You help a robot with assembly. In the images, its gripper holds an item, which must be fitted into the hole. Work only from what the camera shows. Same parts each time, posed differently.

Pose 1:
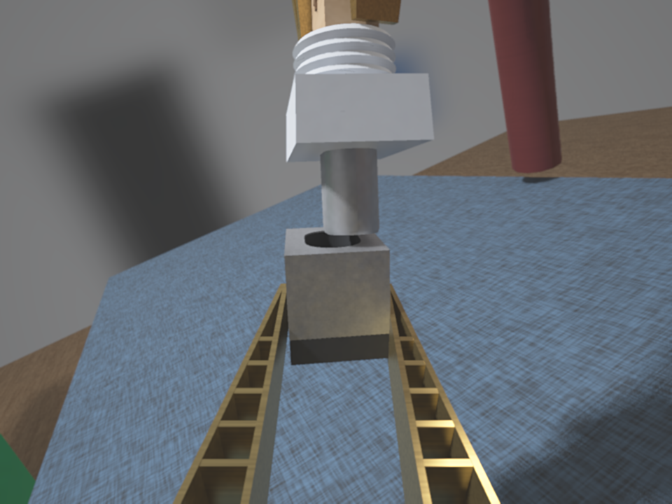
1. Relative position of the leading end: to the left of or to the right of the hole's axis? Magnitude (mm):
Right, 6.5 mm
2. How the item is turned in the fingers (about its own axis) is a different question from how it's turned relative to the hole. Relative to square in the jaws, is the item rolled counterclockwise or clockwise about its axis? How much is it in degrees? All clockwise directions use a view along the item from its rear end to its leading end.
Clockwise, 19°
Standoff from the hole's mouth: 2.6 mm

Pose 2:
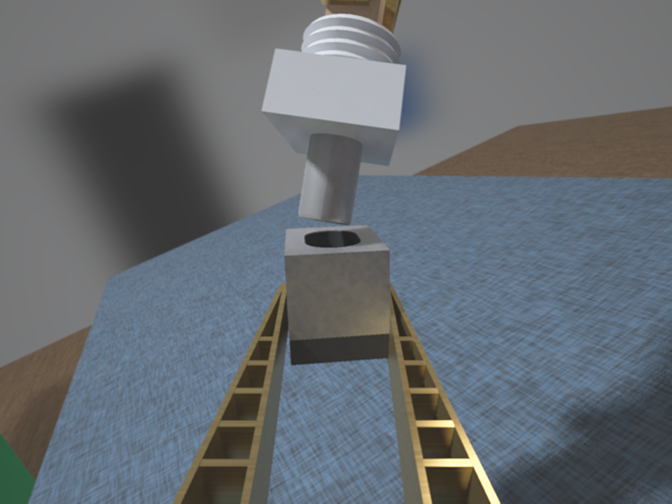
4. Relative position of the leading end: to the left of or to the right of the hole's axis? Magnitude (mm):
Left, 2.1 mm
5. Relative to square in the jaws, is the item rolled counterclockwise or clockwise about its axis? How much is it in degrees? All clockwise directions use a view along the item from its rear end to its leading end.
Counterclockwise, 10°
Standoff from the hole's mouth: 6.5 mm

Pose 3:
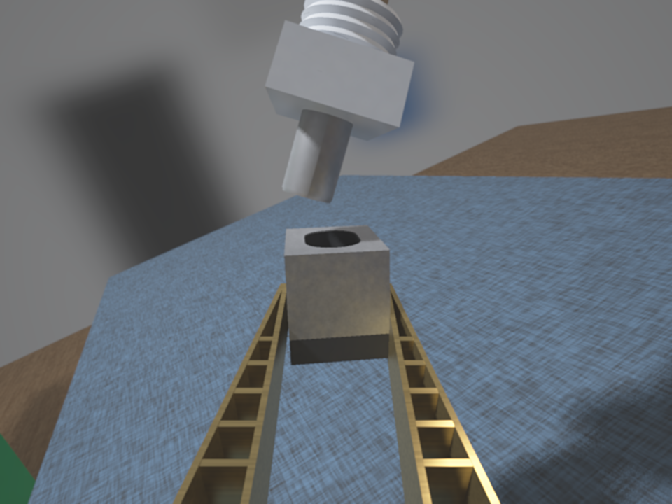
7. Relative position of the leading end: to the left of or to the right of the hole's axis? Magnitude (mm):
Left, 8.1 mm
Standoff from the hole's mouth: 14.8 mm

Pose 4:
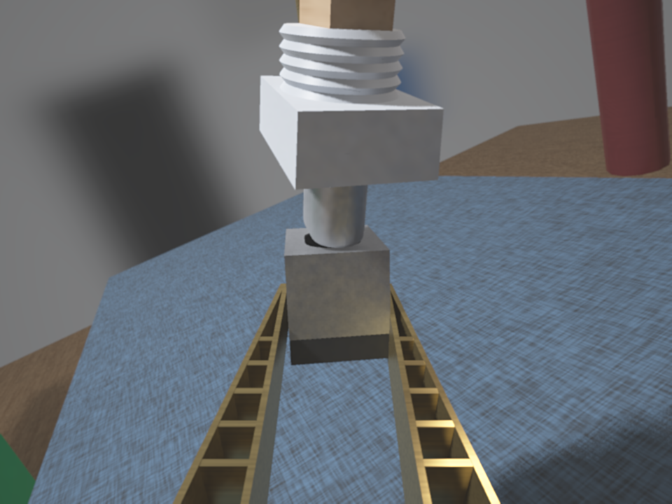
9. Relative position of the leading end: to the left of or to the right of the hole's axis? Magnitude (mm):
Right, 0.4 mm
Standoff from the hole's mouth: 4.2 mm

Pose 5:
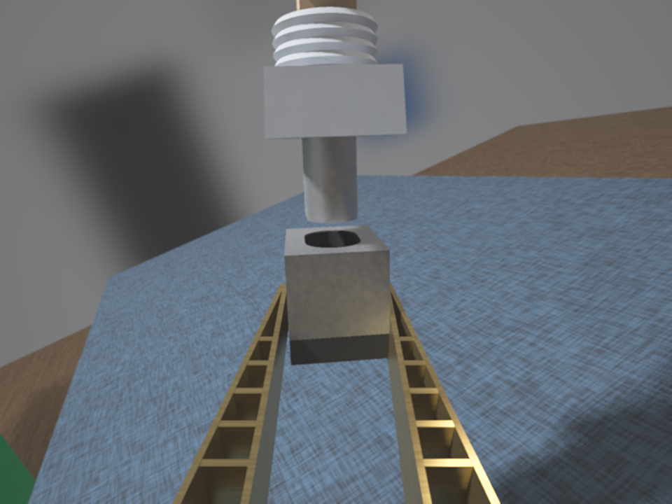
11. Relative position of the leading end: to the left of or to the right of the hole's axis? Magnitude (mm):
0.0 mm
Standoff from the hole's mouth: 7.6 mm

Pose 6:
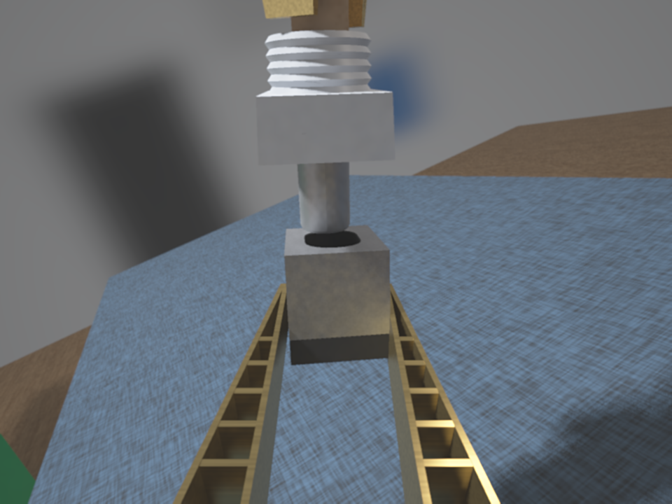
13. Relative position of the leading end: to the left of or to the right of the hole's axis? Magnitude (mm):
Left, 2.2 mm
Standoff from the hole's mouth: 4.6 mm

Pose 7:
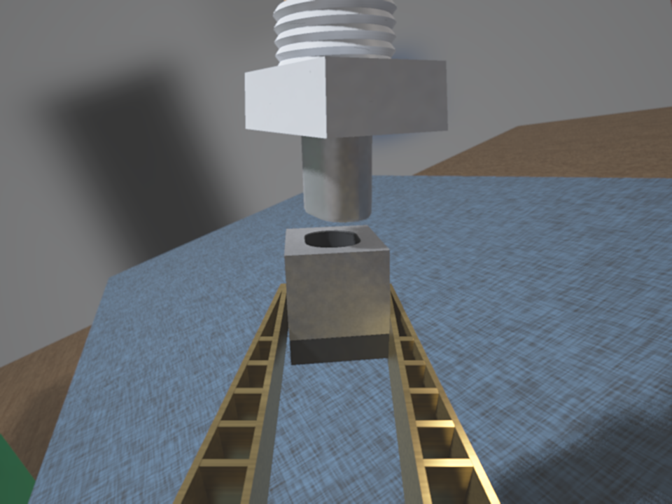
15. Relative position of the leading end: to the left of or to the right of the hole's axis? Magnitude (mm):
Right, 2.1 mm
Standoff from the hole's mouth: 9.9 mm
